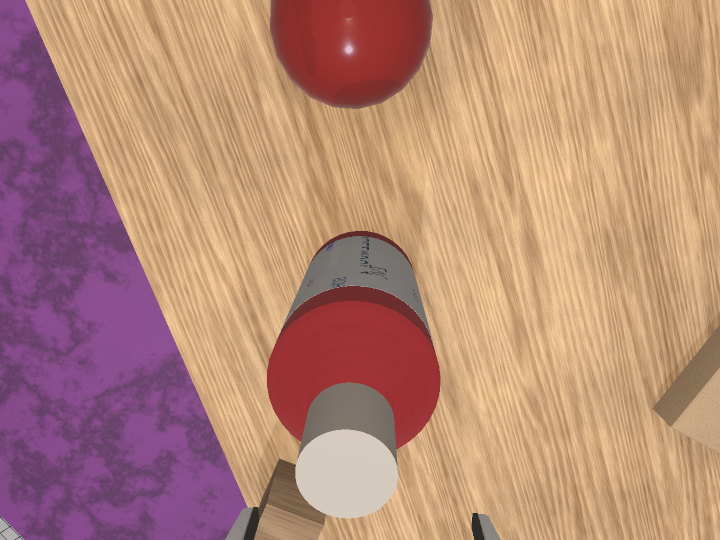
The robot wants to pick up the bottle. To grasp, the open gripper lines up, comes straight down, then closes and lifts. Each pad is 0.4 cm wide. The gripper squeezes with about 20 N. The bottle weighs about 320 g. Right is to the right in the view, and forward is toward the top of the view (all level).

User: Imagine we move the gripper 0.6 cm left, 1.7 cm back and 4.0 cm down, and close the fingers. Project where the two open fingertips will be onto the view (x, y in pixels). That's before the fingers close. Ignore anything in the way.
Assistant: [267, 471] and [427, 475]

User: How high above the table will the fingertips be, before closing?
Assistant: 15.5 cm

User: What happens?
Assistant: It slips out as the fingers close.
